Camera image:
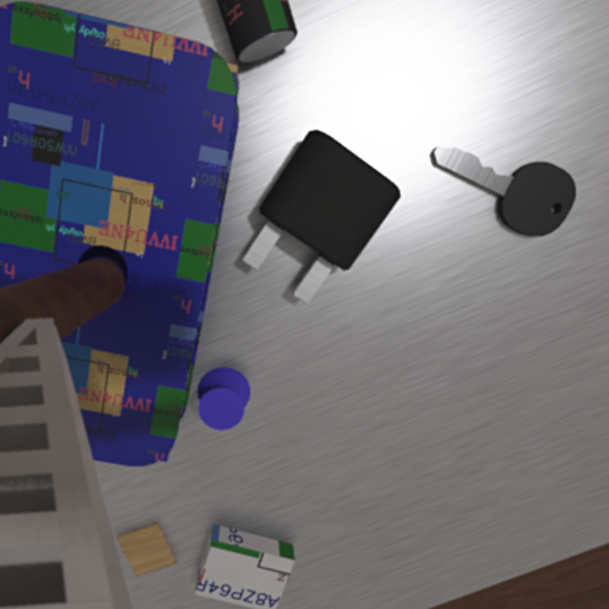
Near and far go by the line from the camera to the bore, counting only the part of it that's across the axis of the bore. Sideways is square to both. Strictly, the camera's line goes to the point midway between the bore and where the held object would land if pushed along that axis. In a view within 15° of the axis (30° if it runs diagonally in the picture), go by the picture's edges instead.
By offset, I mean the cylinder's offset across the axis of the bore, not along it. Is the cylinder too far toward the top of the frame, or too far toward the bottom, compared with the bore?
Too far toward the bottom

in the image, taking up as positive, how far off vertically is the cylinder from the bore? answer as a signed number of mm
-3.2 mm
